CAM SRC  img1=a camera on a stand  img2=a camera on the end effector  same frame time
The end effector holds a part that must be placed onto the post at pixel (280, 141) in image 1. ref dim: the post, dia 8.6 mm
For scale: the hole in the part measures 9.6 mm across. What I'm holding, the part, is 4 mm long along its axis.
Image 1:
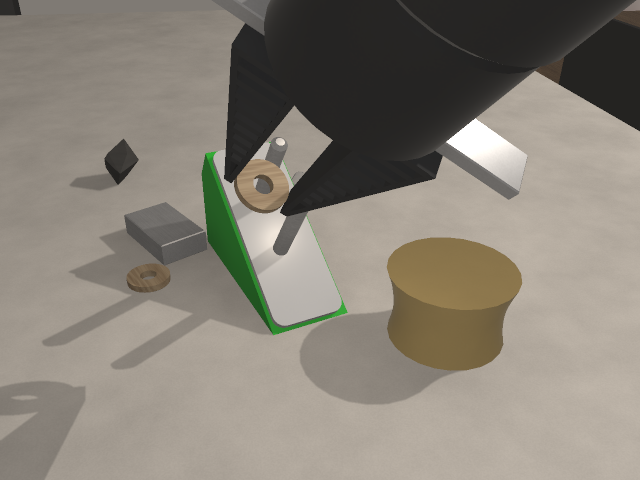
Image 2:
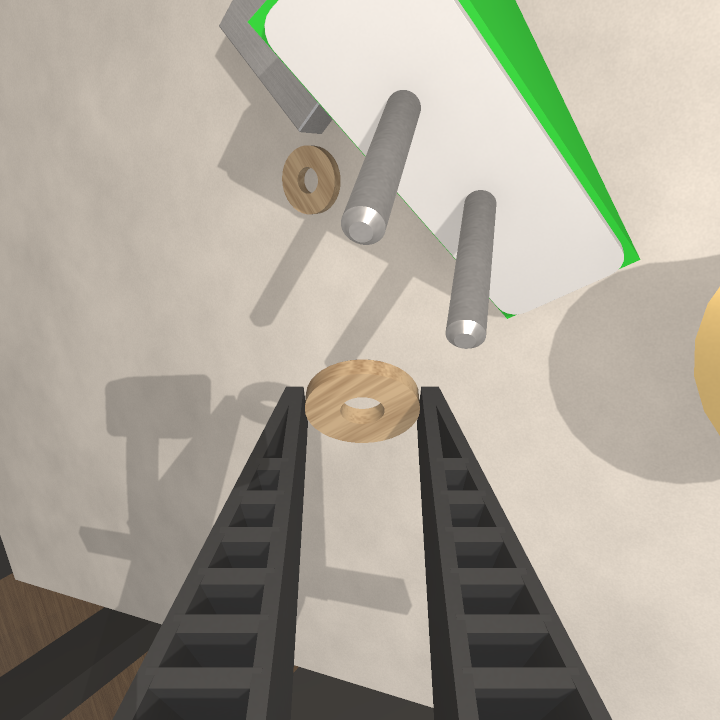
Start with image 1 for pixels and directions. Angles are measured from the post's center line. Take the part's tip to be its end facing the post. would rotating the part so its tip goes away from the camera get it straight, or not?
no
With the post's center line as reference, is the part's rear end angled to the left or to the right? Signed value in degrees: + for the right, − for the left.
+11
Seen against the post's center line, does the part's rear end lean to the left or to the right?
Right
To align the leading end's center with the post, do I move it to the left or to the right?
Right
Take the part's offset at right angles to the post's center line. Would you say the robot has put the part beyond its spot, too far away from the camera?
No
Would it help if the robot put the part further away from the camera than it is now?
Yes
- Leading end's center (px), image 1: (260, 188)
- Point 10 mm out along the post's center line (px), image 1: (284, 129)
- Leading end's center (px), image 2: (362, 395)
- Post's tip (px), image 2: (361, 232)
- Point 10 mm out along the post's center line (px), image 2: (349, 265)
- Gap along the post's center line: 9.7 mm
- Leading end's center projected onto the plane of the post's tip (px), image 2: (370, 363)
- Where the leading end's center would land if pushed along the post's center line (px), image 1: (256, 199)
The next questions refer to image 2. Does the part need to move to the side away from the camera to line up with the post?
No
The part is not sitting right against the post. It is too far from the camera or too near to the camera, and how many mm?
Too far from the camera, by 34.9 mm.
